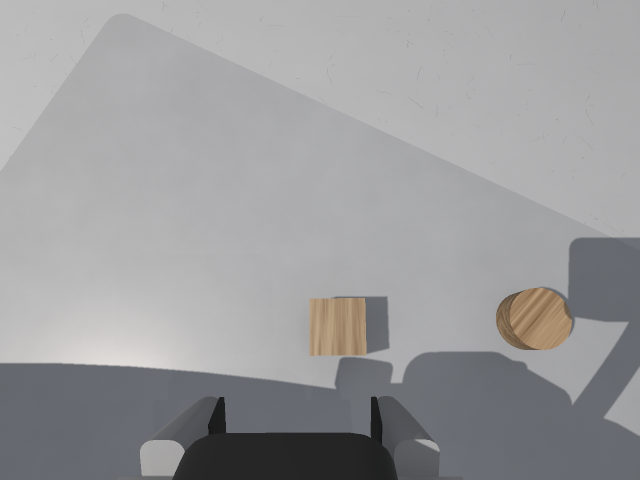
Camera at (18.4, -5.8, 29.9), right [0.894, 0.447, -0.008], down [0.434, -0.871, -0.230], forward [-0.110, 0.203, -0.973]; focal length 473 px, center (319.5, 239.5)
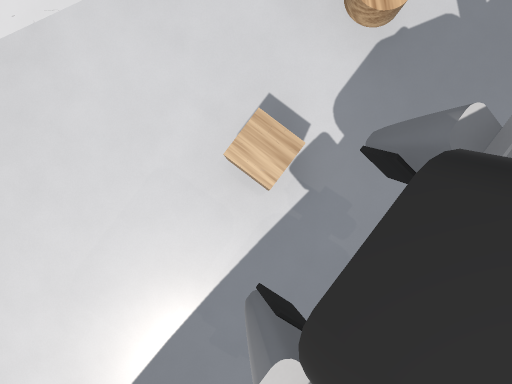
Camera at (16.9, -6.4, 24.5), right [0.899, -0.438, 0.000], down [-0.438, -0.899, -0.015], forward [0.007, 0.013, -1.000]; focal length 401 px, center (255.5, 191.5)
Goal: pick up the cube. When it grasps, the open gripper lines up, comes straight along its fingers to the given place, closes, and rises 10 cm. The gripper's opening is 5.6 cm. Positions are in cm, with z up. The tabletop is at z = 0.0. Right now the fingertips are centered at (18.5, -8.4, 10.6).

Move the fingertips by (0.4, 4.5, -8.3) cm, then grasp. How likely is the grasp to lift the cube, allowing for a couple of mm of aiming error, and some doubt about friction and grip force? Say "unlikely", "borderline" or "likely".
likely

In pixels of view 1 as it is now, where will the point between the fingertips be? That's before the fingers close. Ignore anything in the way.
(347, 325)

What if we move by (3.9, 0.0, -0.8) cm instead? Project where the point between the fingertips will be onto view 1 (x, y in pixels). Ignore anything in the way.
(386, 459)

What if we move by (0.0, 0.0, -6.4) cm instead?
(304, 399)

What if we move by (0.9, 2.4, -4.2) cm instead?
(341, 366)
